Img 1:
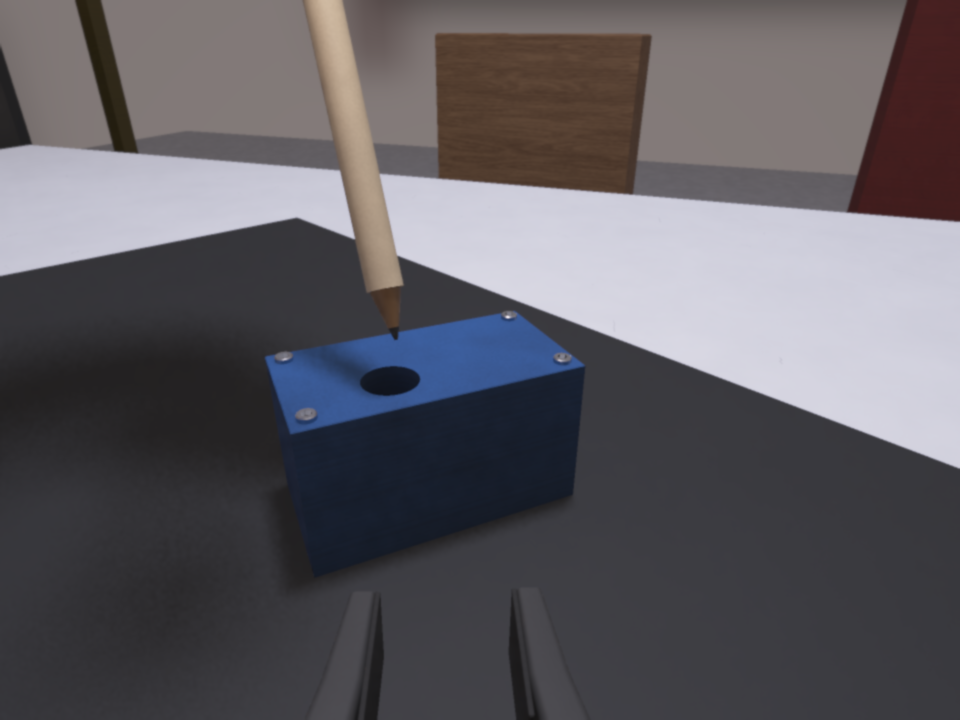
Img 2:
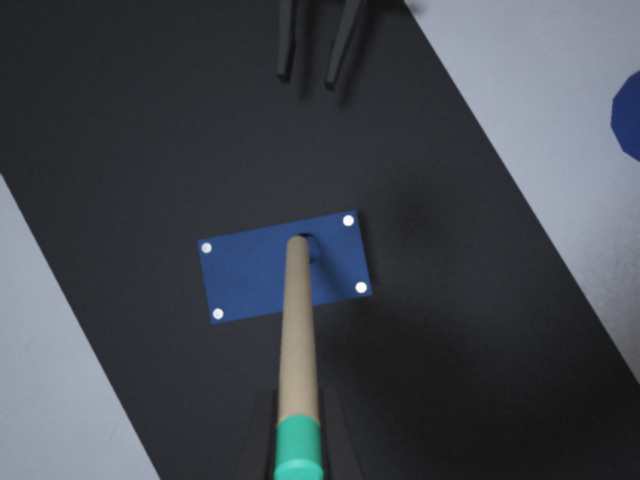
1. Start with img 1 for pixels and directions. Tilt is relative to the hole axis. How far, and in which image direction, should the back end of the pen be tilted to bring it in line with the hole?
8° to the right
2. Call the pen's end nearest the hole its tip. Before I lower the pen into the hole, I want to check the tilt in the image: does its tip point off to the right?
Yes
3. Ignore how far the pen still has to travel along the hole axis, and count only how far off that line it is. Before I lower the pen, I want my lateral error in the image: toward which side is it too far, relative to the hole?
The right.
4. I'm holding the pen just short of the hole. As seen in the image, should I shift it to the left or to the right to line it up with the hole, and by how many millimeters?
To the left, 3 mm
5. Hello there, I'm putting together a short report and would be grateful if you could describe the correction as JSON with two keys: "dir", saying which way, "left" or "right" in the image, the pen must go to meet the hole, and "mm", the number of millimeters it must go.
{"dir": "left", "mm": 3}
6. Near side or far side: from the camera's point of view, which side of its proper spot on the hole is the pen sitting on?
Near side
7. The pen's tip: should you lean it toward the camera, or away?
away
